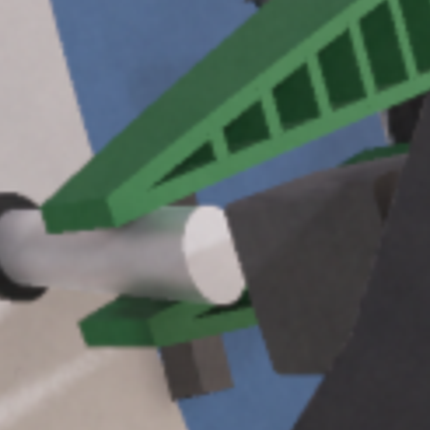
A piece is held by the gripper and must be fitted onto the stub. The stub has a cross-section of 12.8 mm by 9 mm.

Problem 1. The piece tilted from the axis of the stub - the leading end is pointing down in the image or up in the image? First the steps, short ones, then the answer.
Leading end at (298, 270)
10 mm back along its center line: (359, 264)
If it were straight, that would be at (357, 272)
The difference has a component of 8.2 px up in the image
At about 9.74 px/mm, that's 8.2 / 9.74 = 0.8 mm
Its rear end leans asin(0.8 / 10) = 5° that way, so its leading end points down in the image
Answer: Down
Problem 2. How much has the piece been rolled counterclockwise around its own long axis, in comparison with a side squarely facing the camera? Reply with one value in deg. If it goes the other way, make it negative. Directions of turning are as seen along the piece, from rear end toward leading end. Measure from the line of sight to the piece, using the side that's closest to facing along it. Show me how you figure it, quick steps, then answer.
Across its leading end, its midline runs from (272, 186) to (324, 352)
Square to the camera, that would run from (288, 183) to (308, 357)
So it's rolled about 14° counterclockwise
Answer: 14
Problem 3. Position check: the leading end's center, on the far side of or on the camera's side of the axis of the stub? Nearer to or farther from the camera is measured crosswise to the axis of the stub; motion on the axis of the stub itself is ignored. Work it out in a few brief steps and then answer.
Leading end at (298, 270), stub at (215, 255)
Gap along the axis ≈ 22.3 mm
Pushed straight on, it lands at (189, 266)
Its miss has a component of 26.5 px towards the camera
Scale that way ≈ 6.63 px/mm
Offset = 26.5 / 6.63 = 4.0 mm
Answer: Camera's side
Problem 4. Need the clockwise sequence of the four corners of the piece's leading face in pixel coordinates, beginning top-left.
(219, 205), (321, 168), (370, 328), (274, 378)
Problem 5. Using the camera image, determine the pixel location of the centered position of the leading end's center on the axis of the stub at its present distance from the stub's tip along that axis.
(326, 257)
